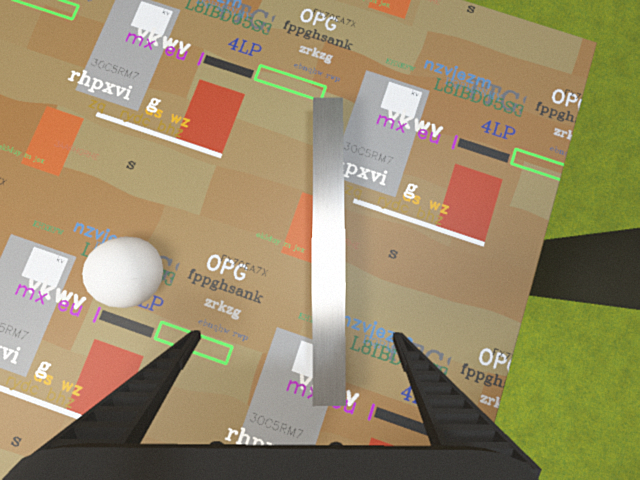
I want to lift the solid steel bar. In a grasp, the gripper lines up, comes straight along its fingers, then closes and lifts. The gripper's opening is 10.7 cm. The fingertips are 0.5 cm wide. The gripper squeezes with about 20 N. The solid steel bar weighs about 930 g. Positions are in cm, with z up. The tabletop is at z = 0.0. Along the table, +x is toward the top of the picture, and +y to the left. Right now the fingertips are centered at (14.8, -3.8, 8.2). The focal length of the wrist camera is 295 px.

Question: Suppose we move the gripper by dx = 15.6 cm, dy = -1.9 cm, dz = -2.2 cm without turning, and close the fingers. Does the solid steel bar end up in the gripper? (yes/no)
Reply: no
